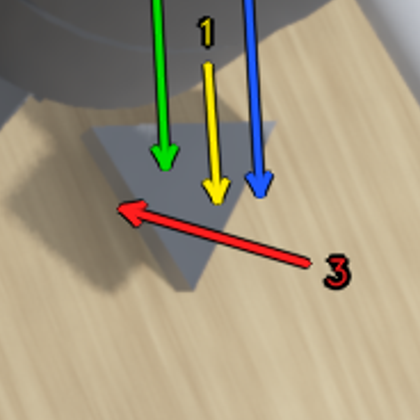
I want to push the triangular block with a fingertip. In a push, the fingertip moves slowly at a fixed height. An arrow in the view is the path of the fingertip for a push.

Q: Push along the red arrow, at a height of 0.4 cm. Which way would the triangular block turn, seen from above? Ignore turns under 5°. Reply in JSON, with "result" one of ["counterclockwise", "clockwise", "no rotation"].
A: {"result": "clockwise"}

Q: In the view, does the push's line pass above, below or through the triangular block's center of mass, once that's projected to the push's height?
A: Below it

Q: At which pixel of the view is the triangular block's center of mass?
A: (178, 182)

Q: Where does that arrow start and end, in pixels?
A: From (306, 263) to (122, 208)
